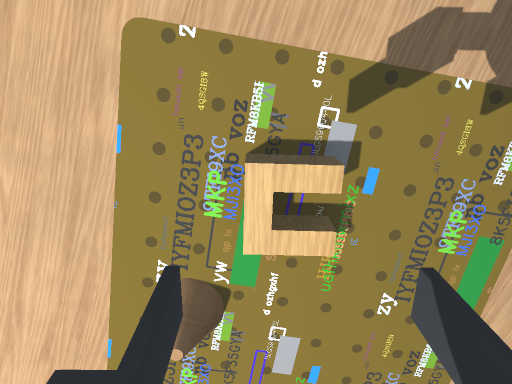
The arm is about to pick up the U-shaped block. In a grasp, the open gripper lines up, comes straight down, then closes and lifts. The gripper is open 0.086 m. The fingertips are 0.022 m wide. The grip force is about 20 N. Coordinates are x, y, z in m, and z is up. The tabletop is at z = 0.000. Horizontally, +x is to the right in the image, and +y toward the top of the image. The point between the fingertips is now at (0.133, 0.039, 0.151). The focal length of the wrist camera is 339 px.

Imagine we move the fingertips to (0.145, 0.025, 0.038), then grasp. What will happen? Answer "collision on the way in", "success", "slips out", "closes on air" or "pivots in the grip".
closes on air

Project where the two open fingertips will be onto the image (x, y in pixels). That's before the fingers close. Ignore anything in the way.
(233, 212) and (356, 213)

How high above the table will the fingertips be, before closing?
0.038 m
